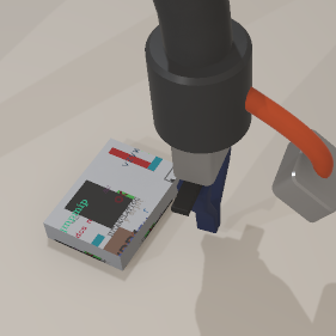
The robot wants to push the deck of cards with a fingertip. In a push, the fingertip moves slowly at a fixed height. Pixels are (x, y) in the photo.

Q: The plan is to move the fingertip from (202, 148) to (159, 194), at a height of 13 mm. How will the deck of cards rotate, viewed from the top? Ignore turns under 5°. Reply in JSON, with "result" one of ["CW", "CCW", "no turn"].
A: {"result": "CW"}
